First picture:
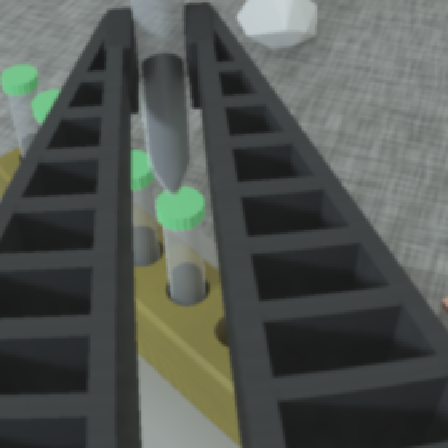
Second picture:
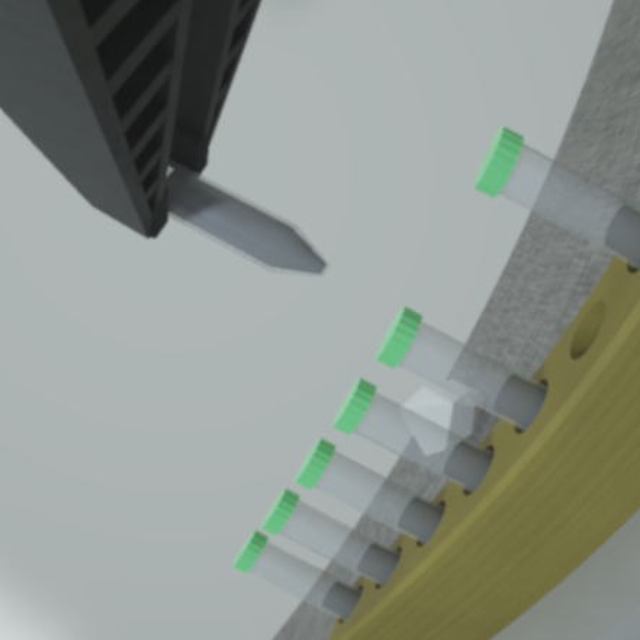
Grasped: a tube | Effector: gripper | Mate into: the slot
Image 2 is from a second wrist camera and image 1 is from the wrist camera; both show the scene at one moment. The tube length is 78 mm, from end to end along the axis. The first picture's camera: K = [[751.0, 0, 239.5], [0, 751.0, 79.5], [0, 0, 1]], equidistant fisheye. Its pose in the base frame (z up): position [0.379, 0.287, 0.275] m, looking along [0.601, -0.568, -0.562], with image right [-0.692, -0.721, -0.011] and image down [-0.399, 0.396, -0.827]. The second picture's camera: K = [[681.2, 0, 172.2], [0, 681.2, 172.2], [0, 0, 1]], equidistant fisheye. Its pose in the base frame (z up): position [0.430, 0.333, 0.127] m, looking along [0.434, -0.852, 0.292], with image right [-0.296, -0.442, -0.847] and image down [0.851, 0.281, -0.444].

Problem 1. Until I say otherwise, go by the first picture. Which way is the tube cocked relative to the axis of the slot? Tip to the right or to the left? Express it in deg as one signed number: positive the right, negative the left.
0
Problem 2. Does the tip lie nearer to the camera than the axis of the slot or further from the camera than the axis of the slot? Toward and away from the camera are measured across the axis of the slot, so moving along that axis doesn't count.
Further
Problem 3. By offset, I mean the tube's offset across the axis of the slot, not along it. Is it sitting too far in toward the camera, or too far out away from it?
Too far out away from it
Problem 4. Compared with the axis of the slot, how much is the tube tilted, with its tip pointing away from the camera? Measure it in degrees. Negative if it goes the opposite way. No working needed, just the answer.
0
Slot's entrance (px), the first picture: (237, 330)
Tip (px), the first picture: (173, 192)
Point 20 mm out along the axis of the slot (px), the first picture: (236, 293)
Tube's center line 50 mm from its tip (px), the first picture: (160, 40)
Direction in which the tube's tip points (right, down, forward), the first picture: [0.01, 0.83, 0.56]
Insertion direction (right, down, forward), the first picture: [0.01, 0.83, 0.56]
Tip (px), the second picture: (326, 271)
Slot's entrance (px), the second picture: (587, 330)
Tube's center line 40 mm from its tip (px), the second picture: (178, 192)
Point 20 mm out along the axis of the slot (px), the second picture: (520, 294)
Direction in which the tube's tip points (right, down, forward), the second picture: [0.85, 0.44, -0.29]
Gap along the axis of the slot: 64.8 mm
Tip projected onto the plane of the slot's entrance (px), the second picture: (563, 394)
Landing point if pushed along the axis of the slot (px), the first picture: (187, 330)
